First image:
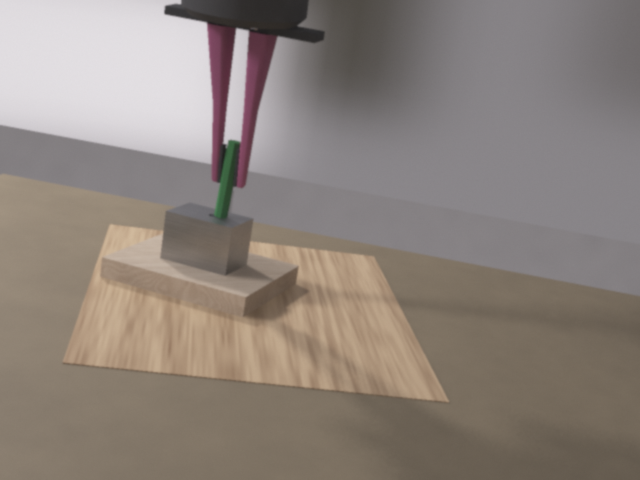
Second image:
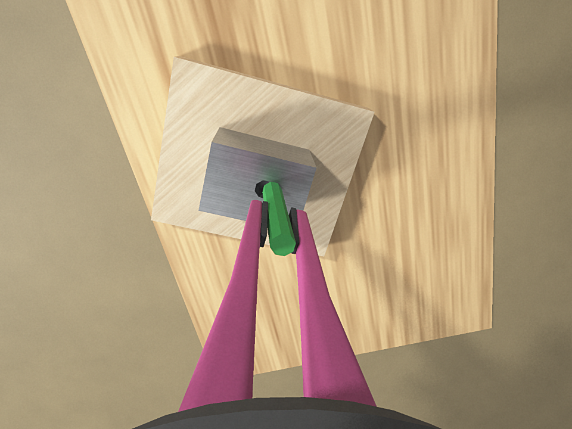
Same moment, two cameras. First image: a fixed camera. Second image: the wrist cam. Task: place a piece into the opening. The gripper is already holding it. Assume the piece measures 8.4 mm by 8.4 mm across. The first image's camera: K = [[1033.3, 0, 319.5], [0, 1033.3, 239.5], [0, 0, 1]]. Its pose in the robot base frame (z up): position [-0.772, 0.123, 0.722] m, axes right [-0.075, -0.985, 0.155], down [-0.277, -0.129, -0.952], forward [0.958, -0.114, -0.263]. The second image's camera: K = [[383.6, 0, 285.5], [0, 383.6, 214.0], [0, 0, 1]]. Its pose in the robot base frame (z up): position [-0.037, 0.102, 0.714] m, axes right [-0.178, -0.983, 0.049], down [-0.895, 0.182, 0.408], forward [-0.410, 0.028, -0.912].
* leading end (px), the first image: (220, 216)
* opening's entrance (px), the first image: (215, 215)
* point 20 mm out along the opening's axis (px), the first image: (219, 186)
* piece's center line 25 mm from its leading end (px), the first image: (227, 180)
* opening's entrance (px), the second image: (264, 189)
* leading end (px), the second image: (272, 190)
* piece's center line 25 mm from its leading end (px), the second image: (276, 212)
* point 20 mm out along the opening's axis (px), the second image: (264, 206)
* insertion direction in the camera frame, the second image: [-0.05, -0.41, 0.91]
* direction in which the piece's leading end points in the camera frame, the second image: [-0.11, -0.42, 0.90]
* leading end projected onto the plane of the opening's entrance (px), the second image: (272, 190)
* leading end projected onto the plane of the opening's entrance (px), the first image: (220, 216)
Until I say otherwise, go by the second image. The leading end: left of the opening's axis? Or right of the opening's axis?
right
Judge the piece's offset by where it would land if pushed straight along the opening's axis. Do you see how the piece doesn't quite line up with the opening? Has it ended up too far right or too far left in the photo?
It's ended up too far right.
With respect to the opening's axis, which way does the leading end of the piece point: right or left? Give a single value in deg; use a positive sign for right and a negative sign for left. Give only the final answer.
-3
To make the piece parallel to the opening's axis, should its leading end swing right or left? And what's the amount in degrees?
3° right
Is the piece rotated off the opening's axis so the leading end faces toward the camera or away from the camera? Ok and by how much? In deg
1° toward
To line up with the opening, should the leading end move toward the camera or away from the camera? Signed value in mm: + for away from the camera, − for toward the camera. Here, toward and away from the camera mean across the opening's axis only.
-0.5
